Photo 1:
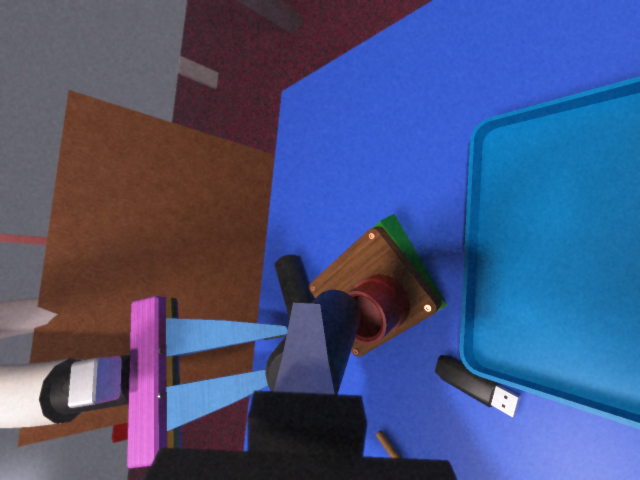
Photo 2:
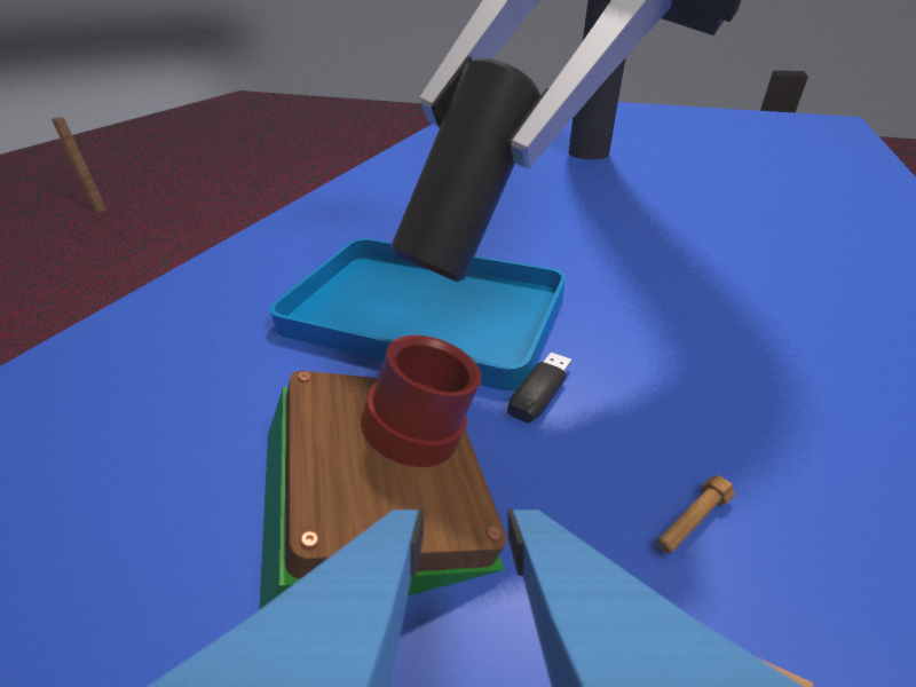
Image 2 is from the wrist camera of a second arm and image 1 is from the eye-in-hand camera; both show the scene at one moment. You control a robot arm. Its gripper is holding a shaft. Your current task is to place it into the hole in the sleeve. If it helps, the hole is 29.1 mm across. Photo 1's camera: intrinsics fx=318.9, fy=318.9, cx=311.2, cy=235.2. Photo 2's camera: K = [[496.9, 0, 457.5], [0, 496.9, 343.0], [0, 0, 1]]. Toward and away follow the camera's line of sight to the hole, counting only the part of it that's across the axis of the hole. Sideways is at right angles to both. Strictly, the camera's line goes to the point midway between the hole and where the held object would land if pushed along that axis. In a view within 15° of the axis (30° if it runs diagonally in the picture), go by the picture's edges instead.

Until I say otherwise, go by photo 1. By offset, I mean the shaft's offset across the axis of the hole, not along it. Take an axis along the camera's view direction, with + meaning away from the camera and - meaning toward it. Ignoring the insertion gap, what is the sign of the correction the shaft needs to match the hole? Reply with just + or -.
+
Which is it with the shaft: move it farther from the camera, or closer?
Move it farther from the camera, 12.9 mm.
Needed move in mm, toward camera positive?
-12.9 mm
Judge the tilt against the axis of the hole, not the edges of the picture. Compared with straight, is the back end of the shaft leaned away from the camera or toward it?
Toward the camera
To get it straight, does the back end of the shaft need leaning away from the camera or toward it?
Away from the camera
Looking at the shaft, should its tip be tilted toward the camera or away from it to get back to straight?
toward
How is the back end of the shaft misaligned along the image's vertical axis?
Tilted down
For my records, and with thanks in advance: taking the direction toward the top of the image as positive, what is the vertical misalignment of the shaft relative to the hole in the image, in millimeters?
+10.8 mm
